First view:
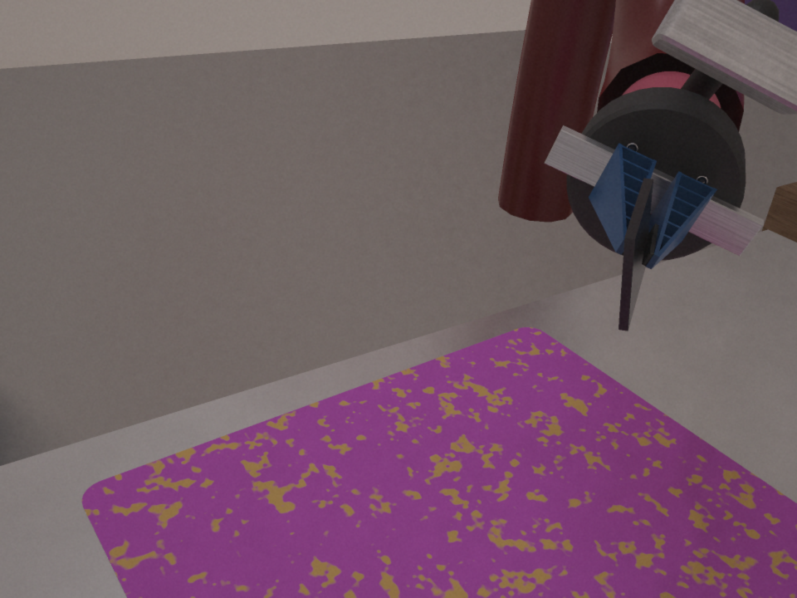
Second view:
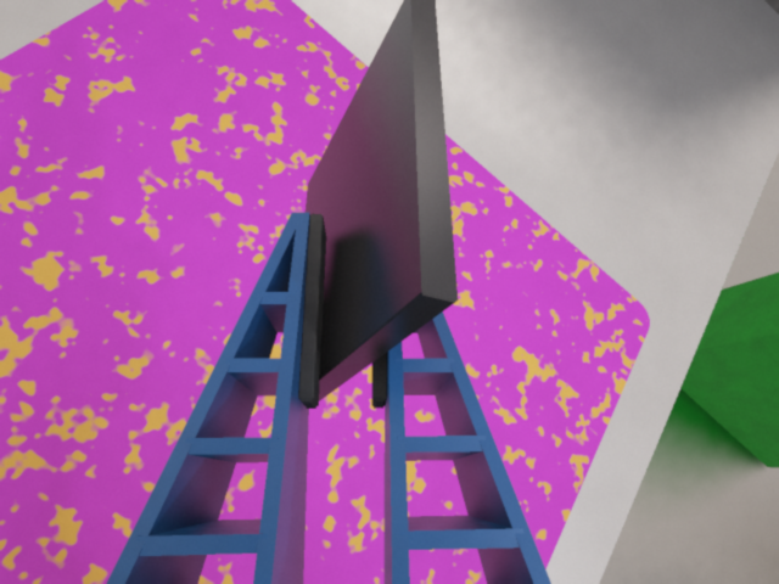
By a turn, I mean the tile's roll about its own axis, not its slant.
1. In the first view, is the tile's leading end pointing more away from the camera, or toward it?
toward

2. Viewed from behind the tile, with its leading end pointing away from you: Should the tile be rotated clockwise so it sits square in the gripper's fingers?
no

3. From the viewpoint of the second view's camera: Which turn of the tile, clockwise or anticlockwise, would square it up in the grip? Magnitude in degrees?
anticlockwise, 24 degrees
